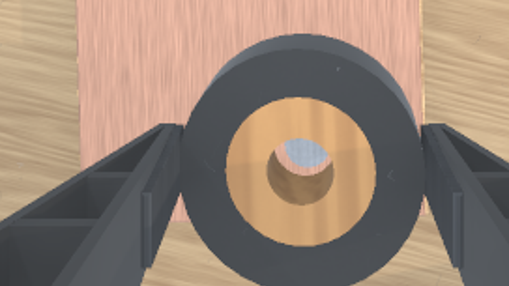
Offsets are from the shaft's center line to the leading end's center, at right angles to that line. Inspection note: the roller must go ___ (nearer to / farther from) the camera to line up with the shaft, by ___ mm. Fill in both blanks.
Farther from, 0.6 mm
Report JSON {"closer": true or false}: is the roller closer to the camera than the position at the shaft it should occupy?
{"closer": true}
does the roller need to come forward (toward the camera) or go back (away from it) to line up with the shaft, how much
back, 0.6 mm
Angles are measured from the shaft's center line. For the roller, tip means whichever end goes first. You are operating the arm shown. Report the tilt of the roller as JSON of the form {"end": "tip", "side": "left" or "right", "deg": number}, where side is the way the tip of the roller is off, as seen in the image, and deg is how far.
{"end": "tip", "side": "right", "deg": 4}
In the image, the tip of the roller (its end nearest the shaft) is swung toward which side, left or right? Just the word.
right
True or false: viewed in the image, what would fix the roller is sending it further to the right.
True
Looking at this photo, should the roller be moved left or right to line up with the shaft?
It should be moved right.
